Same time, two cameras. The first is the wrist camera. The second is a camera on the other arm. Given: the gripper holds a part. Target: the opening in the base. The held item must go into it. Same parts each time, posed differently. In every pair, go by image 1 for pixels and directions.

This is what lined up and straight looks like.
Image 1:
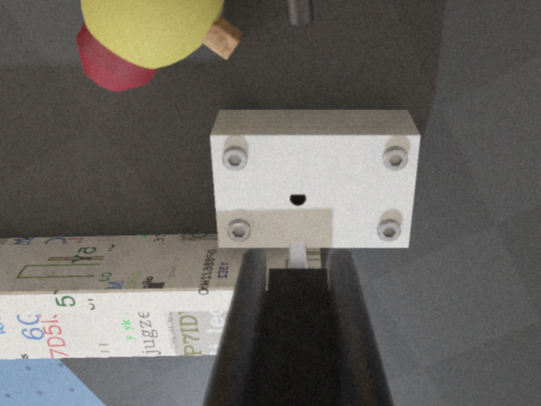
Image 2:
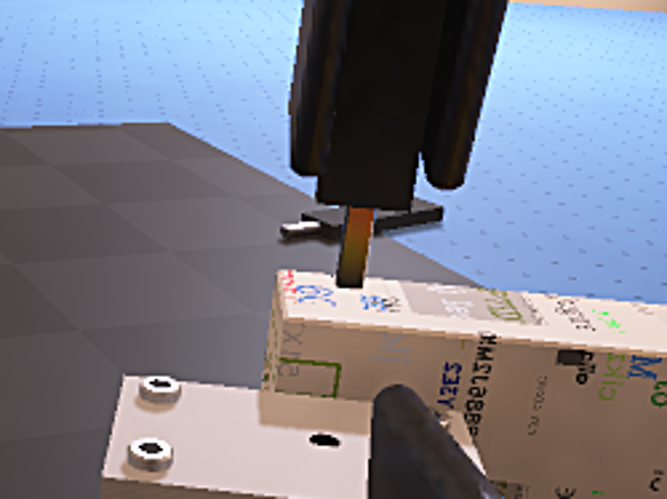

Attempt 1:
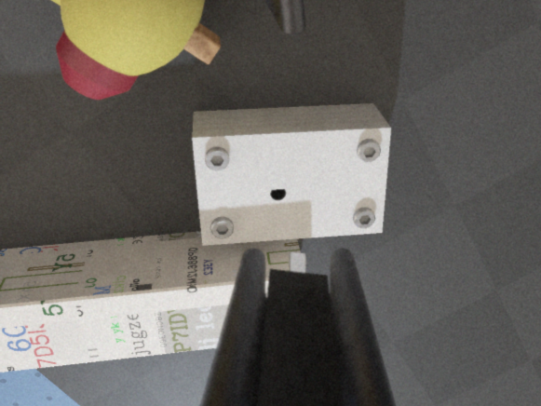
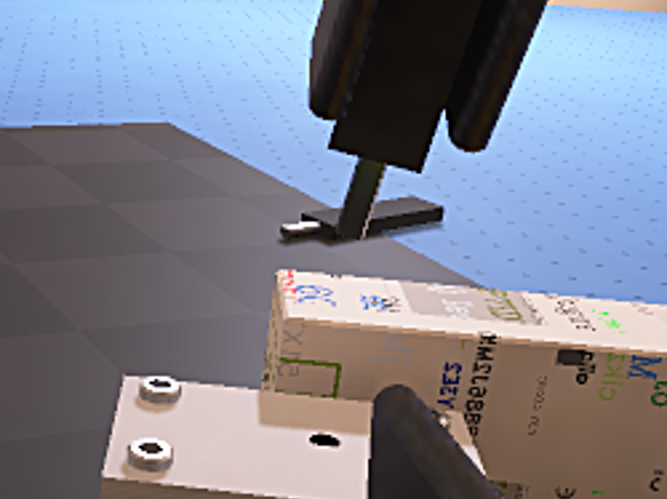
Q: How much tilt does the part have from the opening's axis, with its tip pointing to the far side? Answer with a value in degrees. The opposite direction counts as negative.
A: 10

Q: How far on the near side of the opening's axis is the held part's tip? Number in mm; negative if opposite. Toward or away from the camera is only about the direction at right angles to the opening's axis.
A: -0.2

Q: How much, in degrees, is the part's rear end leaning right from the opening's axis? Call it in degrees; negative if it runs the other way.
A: -6
